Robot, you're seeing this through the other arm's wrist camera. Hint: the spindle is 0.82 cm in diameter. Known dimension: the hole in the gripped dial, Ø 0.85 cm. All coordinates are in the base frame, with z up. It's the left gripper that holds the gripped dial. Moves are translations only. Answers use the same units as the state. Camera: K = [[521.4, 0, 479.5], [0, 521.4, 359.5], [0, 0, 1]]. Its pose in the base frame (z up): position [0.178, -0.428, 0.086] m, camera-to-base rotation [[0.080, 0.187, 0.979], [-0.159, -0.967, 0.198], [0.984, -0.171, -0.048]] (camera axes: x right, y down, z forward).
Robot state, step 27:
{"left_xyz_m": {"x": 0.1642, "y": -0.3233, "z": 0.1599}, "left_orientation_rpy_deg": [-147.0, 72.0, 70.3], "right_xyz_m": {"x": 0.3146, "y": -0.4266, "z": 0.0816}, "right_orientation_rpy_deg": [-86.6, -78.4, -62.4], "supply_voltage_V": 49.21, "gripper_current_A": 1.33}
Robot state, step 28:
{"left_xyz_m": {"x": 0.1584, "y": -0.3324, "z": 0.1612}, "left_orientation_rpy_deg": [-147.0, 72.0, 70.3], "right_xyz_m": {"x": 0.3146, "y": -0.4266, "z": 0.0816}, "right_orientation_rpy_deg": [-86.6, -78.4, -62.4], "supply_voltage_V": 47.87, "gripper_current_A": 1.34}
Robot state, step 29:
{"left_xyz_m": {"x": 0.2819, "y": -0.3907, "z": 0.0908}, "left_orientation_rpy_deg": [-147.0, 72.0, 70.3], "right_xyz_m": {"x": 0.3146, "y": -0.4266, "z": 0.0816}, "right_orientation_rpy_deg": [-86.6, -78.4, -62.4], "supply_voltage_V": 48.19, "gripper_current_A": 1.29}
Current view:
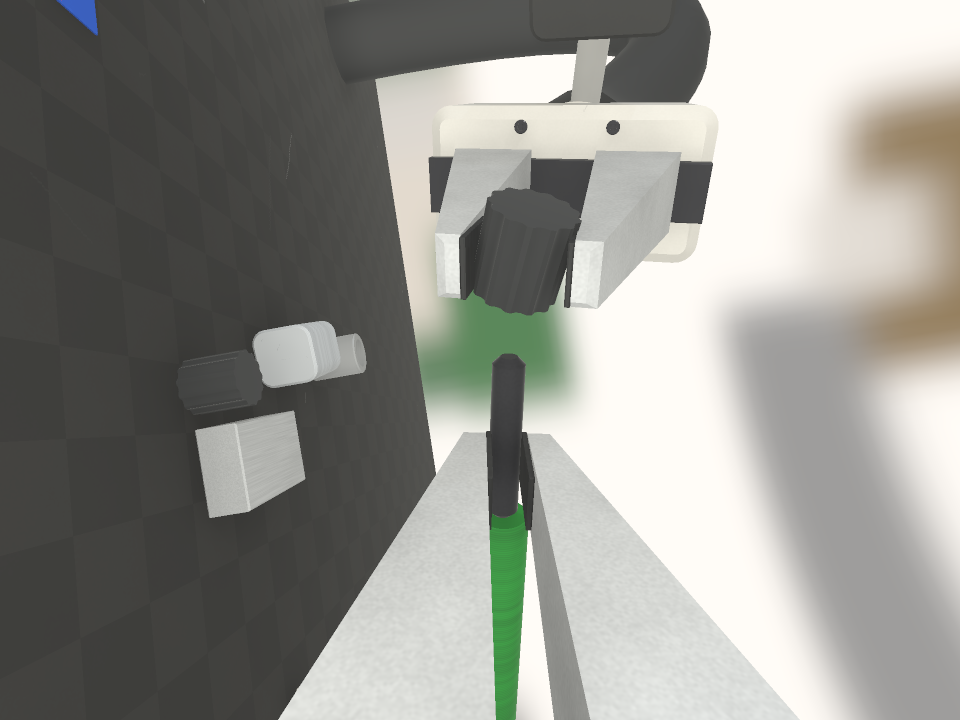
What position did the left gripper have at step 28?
{"x": 0.1584, "y": -0.3324, "z": 0.1612}
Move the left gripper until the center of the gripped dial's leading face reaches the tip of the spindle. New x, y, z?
{"x": 0.2885, "y": -0.4048, "z": 0.0872}
